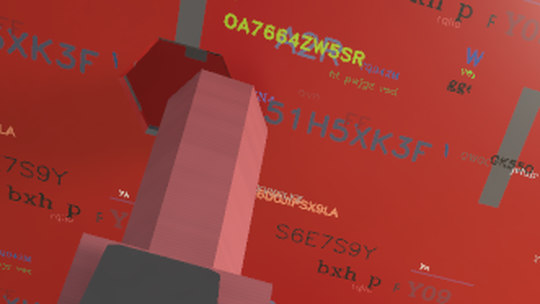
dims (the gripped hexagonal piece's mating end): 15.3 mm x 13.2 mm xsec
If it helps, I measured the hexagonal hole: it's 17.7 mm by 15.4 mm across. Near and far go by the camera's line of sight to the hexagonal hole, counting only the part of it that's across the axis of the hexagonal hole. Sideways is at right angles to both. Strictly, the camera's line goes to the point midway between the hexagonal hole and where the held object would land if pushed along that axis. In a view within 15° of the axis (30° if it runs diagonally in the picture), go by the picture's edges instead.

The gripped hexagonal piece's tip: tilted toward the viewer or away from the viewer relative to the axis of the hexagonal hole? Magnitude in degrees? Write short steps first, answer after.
Tip at (219, 113)
30 mm back along its center line: (189, 229)
If it were straight, that would be at (189, 229)
The difference has a component of 0.0 px away from the viewer
At about 5.99 px/mm, that's 0.0 / 5.99 = 0.0 mm
Its rear end leans asin(0.0 / 30) = 0° that way
So: 0 degrees

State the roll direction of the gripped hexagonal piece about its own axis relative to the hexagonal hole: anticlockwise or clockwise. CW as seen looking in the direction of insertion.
clockwise

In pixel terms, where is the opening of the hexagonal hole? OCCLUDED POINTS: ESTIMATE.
(182, 95)

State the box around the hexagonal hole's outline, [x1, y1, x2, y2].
[126, 43, 237, 143]

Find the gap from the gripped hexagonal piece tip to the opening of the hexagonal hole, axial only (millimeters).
2.4

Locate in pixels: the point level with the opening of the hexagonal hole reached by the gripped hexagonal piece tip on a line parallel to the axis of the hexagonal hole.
(221, 105)
